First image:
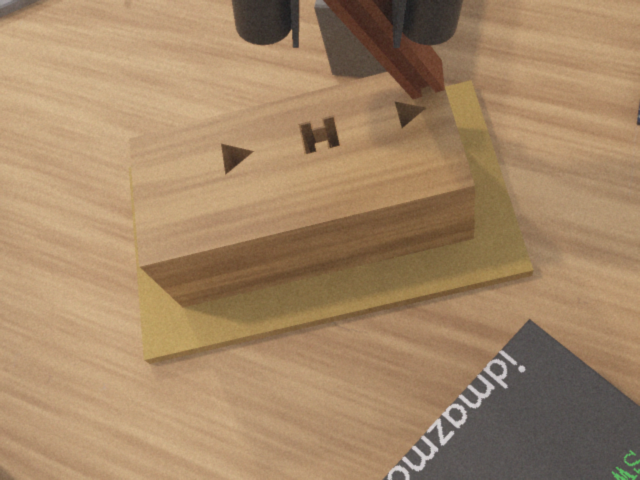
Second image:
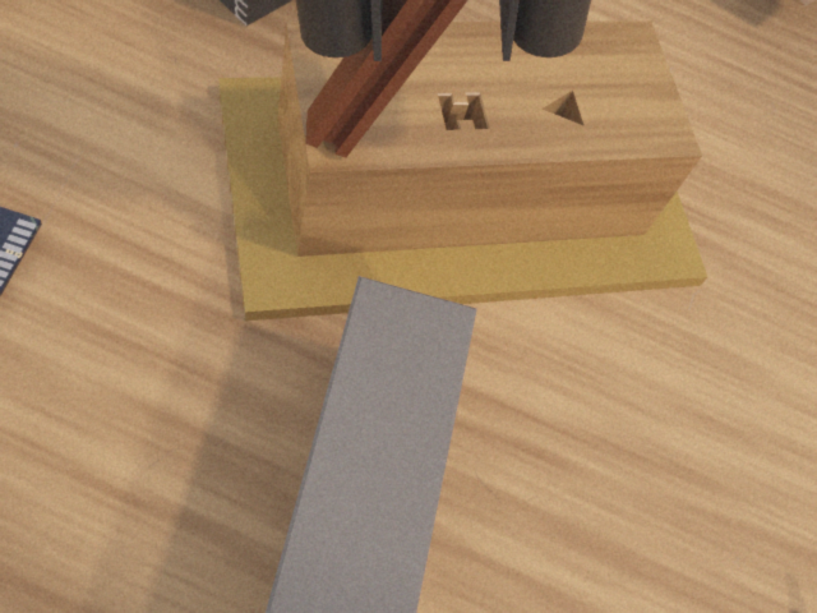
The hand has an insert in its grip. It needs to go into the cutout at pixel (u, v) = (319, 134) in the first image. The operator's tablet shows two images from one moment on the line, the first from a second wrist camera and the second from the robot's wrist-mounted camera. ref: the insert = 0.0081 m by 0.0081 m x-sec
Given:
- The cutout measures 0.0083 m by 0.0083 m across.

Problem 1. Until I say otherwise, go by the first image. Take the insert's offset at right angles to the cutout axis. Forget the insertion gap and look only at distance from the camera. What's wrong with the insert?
Too far from the camera.

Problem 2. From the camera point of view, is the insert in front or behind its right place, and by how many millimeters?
Behind, 7.2 mm

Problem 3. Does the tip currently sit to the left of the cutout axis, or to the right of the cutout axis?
right

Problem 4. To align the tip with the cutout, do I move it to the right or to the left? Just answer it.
left

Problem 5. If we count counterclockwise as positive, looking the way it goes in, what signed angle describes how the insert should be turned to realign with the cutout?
10°

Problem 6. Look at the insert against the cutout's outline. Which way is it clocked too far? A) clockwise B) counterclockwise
A

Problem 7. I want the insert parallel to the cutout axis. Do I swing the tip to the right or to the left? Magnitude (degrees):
20° left

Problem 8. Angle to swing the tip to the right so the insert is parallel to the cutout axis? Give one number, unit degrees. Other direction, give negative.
-20
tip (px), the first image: x=428, y=81
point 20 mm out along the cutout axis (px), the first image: x=303, y=86
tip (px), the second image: x=325, y=136
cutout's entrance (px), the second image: x=463, y=111
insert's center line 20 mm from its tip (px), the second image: x=377, y=64
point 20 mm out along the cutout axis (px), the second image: x=488, y=38
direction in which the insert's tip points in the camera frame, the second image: [-0.50, 0.47, 0.73]
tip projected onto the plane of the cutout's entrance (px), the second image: x=324, y=141
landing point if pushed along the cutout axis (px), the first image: x=428, y=85
